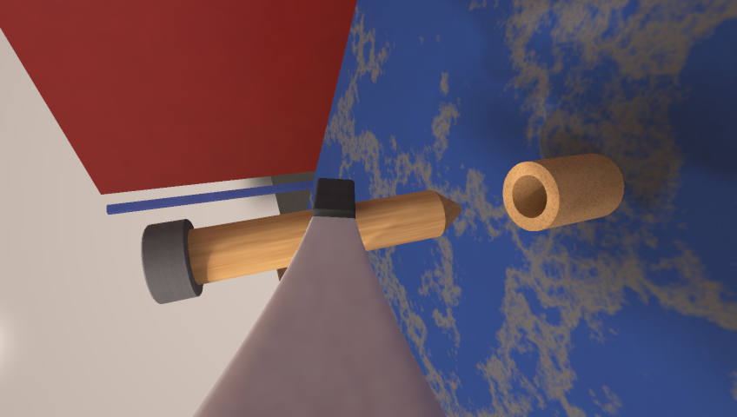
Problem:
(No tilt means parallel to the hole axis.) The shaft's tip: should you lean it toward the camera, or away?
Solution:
away

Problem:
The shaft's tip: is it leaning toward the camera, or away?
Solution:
toward

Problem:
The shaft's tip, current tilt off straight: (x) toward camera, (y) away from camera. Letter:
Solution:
x
